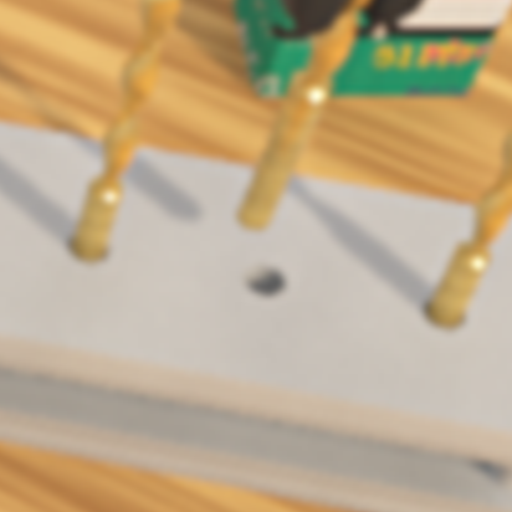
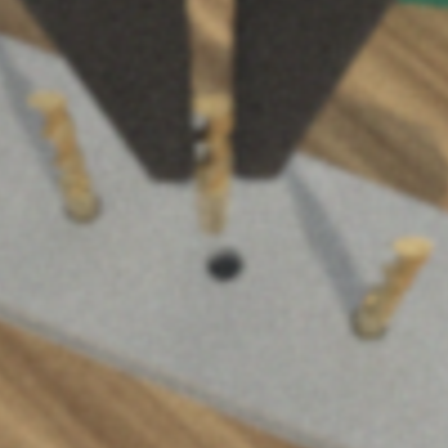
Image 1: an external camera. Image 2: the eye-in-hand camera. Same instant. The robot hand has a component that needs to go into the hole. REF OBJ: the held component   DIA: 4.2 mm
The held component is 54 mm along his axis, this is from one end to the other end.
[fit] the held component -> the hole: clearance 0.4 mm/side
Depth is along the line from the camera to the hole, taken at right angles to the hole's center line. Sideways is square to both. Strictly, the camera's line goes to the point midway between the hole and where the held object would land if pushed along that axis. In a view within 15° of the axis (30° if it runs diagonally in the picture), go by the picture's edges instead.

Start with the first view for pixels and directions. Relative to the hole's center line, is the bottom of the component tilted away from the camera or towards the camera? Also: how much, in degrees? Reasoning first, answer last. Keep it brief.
Bottom at (252, 219)
30 mm back along its center line: (328, 44)
If it were straight, that would be at (321, 29)
The difference has a component of 12.1 px towards the camera
At about 6.34 px/mm, that's 12.1 / 6.34 = 1.9 mm
Its back end leans asin(1.9 / 30) = 4° that way, so its bottom points away from the camera
=> 4° away
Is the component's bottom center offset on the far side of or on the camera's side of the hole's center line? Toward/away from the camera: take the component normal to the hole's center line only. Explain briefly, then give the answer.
The first view: bottom at (252, 219), hole at (264, 280)
The second view: bottom at (212, 220), hole at (224, 263)
Let g be the gap along the axis, d the offset away from the first view's camera, and s the offset to the right in the first view
s ≈ -3.6 mm
In the first view it looks 6.2 mm out along the axis: 0.7 g + 0.72 d + 0.01 s = 6.2
In the second view it looks 5.6 mm out along the axis: 0.24 g + 0.84 d - 0.48 s = 5.6
Solving: g = 5.9 mm, d = 2.9 mm
=> Far side
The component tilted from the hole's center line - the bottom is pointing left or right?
Left
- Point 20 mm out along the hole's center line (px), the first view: (309, 161)
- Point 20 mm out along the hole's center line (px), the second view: (225, 223)
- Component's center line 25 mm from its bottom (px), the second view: (212, 176)
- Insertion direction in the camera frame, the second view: [-0.01, 0.23, 0.97]
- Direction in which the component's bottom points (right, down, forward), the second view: [-0.01, 0.16, 0.99]
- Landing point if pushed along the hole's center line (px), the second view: (212, 232)
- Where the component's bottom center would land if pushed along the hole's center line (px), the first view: (240, 255)
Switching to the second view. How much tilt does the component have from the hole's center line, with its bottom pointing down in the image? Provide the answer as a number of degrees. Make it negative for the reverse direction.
-4
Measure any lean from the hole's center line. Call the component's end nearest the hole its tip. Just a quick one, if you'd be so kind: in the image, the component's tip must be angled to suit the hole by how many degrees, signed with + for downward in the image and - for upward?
+4°
